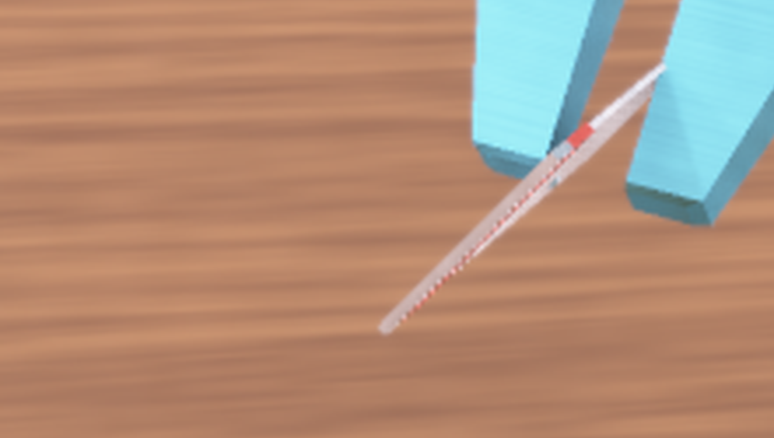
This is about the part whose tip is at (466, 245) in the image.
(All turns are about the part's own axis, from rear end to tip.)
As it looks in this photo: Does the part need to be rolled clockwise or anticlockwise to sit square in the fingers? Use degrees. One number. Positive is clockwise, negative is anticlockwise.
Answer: -31
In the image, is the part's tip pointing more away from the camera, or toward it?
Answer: Toward
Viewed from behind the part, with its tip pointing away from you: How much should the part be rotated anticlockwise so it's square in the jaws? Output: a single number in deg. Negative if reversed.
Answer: -31
